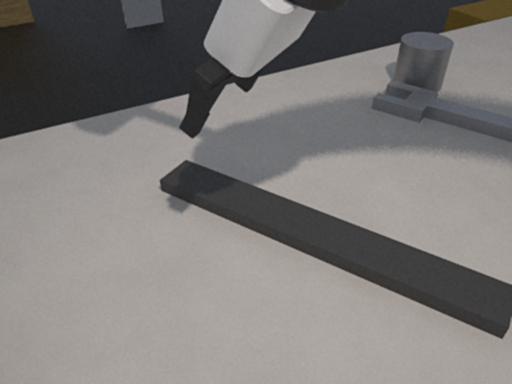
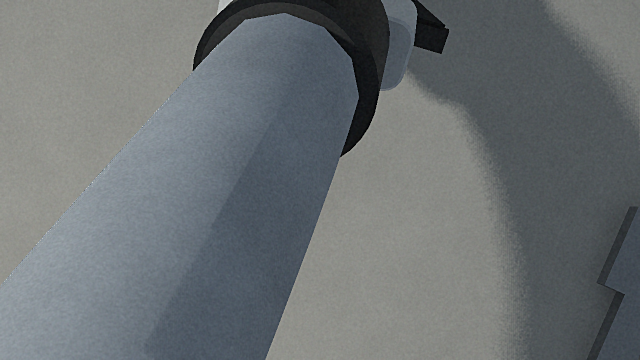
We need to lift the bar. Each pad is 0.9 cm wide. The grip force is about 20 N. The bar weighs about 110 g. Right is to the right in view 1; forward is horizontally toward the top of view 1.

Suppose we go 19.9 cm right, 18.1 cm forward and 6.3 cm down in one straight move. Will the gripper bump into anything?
Yes.
